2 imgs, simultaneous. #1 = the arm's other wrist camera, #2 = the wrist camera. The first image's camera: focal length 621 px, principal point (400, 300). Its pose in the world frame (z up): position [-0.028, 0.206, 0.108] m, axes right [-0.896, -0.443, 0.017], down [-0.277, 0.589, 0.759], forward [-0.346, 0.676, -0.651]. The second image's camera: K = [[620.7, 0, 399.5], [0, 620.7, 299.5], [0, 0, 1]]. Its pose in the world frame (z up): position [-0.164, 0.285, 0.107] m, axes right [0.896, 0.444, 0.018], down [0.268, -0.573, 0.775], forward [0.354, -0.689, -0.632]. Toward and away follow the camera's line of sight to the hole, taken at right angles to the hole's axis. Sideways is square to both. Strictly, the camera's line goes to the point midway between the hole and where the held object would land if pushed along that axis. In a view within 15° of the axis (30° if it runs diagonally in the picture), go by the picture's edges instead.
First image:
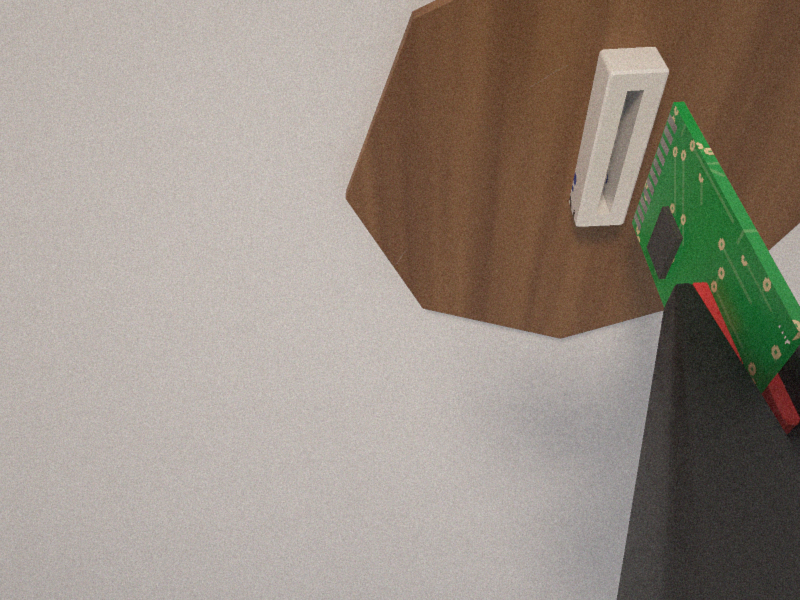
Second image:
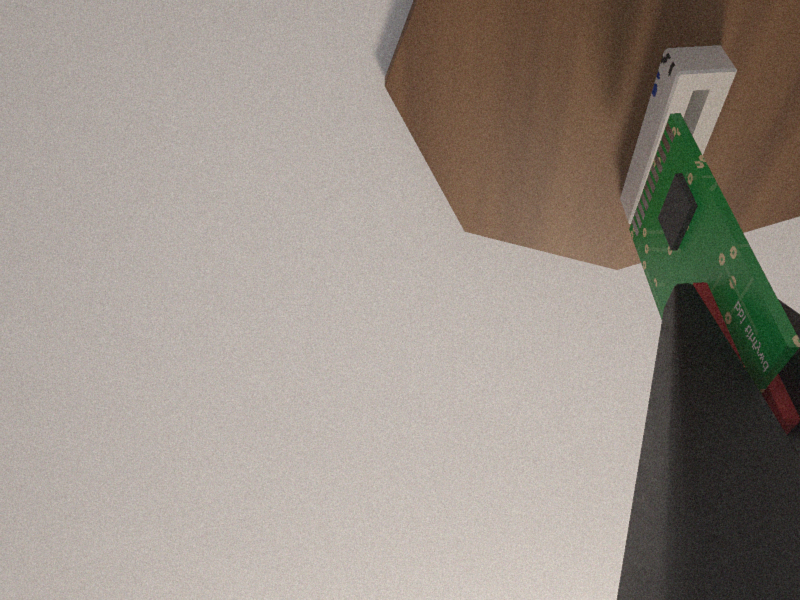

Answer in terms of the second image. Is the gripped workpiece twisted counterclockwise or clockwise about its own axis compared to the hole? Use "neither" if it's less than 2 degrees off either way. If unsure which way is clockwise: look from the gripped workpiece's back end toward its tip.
neither
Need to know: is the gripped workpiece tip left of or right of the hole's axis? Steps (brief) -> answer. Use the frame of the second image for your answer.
Tip at (652, 175), hole at (677, 156)
Gap along the axis ≈ 3.8 mm
Pushed straight in, it lands at (646, 161)
Its miss has a component of 30.3 px left
Scale that way ≈ 6.47 px/mm
Offset = 30.3 / 6.47 = 4.7 mm
Answer: left
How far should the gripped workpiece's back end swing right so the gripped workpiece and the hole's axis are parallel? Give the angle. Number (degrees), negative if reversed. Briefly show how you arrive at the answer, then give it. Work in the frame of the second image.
Tip at (652, 175)
20 mm back along its center line: (689, 263)
If it were straight, that would be at (689, 263)
The difference has a component of 0.2 px right
At about 7.44 px/mm, that's 0.2 / 7.44 = 0.0 mm
Its back end leans asin(0.0 / 20) = 0° that way
Answer: 0
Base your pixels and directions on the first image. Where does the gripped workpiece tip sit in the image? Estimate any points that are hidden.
(655, 166)
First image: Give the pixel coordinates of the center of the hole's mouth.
(617, 158)
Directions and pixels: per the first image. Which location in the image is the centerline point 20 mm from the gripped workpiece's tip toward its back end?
(694, 252)
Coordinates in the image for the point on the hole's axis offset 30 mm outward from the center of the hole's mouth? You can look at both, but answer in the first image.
(670, 289)
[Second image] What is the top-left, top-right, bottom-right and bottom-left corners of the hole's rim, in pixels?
(693, 90), (710, 89), (663, 211), (649, 212)
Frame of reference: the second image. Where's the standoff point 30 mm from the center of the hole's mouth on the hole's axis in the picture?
(741, 291)
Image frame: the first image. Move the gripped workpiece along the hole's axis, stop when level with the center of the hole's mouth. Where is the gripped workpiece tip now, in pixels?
(648, 153)
